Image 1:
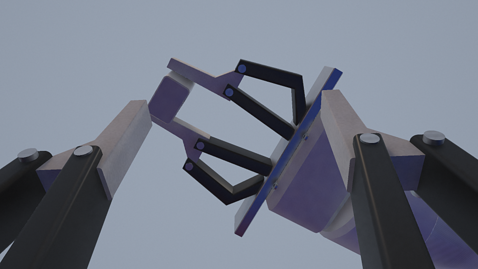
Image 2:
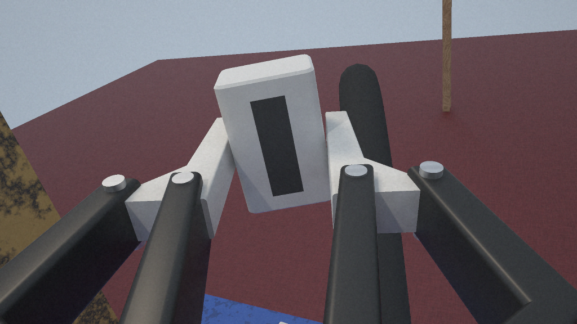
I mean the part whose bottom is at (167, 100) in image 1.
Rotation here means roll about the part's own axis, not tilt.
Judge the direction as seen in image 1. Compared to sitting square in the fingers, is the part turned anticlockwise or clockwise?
Clockwise

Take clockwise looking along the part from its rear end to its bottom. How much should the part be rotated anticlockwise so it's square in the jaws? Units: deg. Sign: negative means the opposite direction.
-4

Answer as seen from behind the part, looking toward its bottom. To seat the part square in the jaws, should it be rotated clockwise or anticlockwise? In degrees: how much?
4 degrees clockwise
